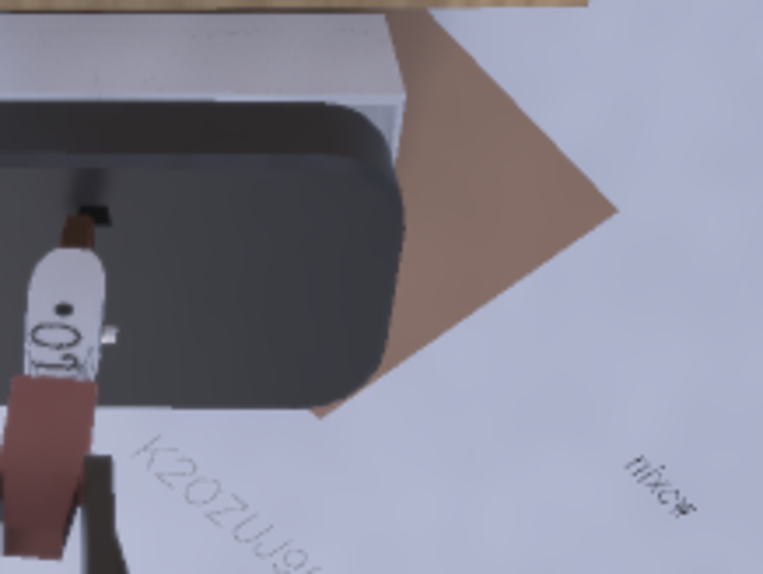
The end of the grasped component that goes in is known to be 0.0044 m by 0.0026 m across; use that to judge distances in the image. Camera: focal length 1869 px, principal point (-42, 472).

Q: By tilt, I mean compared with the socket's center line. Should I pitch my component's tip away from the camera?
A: No.

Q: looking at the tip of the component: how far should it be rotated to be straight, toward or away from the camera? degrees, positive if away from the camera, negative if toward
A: -9°

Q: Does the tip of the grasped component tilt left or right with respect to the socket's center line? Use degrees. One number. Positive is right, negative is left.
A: 4

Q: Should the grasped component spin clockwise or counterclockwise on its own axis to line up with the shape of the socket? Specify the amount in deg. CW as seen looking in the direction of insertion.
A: Can't tell exactly from this view: somewhere between 20 degrees clockwise and 9 degrees counterclockwise. I'd look again from closer, or from another side.
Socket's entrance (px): (92, 216)
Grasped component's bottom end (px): (79, 219)
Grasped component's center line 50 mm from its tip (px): (51, 411)
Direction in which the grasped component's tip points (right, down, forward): [0.12, -0.53, 0.84]
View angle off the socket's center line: 33 degrees
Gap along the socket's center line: 1.1 mm
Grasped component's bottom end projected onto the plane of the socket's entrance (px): (79, 214)
